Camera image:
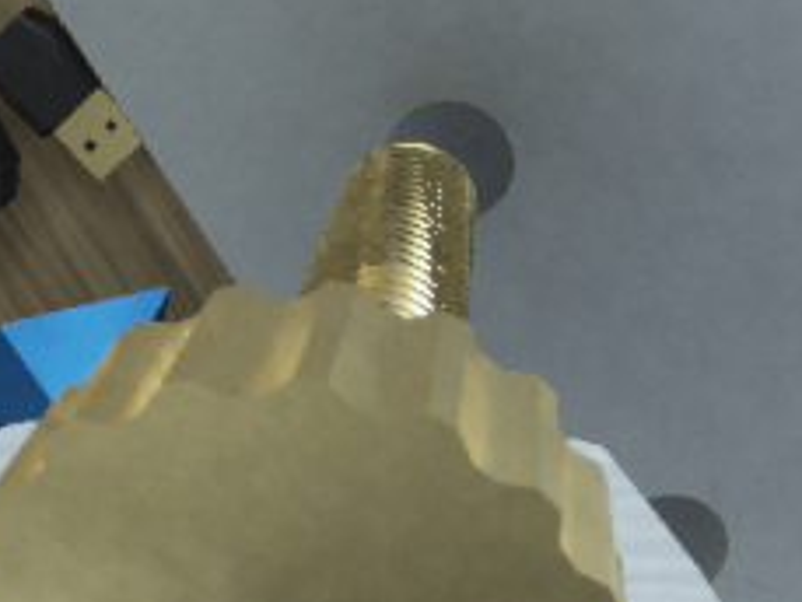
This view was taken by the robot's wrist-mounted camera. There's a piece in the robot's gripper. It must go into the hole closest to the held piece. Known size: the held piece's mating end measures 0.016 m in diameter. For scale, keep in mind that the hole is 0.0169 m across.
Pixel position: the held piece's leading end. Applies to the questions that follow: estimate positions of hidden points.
(410, 206)
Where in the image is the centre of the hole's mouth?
(448, 165)
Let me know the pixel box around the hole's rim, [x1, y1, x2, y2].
[382, 101, 513, 227]
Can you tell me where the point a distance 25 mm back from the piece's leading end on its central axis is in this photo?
(392, 275)
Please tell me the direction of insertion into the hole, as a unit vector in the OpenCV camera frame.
[0.17, -0.42, 0.89]
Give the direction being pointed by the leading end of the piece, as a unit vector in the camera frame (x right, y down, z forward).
[0.17, -0.42, 0.89]
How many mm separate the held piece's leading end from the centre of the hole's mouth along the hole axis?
Hard to tell when looking along the axis: about 15 to 34 mm. A side view would help.
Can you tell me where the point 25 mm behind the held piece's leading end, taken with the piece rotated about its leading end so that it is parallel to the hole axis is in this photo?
(392, 275)
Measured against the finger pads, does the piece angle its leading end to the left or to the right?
right
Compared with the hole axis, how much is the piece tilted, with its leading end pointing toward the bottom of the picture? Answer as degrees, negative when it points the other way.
0
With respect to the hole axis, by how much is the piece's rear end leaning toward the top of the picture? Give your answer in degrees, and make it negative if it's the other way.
0
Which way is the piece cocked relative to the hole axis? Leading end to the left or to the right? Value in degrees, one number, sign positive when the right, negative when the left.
0
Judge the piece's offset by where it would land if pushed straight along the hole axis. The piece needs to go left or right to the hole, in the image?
Right
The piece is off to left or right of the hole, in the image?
Left
